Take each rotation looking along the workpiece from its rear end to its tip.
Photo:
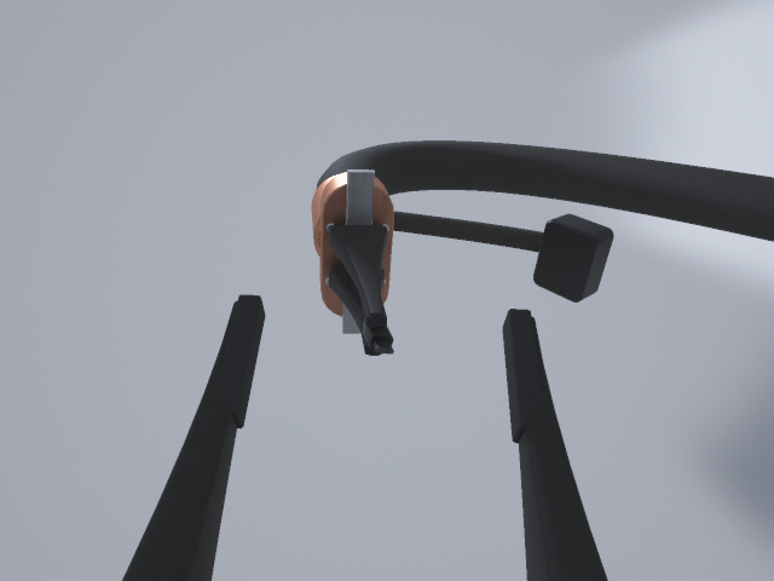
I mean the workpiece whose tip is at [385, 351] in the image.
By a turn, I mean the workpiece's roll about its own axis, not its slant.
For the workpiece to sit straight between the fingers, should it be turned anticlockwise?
no
